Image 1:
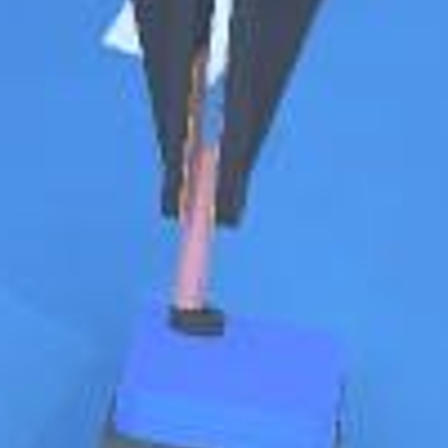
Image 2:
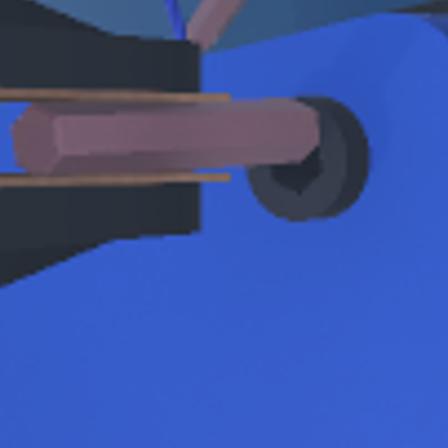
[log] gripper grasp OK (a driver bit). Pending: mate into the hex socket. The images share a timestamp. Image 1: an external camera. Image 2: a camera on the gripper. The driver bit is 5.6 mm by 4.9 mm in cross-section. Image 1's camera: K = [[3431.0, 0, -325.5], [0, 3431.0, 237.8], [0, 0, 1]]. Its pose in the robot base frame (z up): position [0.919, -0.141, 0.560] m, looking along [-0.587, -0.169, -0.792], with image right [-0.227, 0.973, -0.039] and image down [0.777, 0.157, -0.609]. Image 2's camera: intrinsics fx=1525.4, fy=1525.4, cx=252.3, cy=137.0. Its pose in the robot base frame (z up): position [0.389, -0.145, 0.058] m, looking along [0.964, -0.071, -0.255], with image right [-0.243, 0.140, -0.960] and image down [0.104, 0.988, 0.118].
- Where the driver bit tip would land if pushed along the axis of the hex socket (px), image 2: [298, 130]

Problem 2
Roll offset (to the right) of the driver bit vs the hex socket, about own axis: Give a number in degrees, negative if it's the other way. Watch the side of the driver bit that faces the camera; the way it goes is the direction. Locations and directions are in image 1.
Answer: 0

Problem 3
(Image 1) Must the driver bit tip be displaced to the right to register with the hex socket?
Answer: Yes

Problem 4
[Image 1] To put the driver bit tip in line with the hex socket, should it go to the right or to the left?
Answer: Right
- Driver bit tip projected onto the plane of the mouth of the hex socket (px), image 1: [186, 308]

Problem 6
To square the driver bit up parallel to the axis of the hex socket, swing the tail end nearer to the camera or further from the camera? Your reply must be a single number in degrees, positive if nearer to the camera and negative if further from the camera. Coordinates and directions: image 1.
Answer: 0
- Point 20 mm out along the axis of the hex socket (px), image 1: [214, 211]
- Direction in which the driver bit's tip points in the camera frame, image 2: [0.60, -0.03, 0.80]
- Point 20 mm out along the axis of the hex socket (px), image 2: [144, 169]
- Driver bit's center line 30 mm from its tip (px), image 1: [209, 157]
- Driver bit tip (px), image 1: [186, 307]
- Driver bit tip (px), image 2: [297, 130]
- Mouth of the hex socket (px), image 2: [294, 159]
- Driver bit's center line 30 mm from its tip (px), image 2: [56, 140]
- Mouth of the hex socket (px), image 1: [198, 311]

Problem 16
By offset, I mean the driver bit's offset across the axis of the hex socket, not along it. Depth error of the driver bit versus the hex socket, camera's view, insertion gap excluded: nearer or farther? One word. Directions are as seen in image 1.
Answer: farther

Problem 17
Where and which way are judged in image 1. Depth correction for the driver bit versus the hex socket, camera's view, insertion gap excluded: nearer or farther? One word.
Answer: nearer

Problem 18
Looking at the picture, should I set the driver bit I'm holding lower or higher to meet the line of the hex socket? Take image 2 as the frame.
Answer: lower

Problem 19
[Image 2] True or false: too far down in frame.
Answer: False

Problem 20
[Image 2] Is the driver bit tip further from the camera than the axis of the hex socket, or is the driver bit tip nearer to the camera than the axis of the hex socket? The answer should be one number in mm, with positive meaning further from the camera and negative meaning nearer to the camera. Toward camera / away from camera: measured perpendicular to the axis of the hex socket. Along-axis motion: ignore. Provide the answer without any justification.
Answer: -0.6

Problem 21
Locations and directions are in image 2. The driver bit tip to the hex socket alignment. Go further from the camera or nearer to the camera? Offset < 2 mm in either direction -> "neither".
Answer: neither
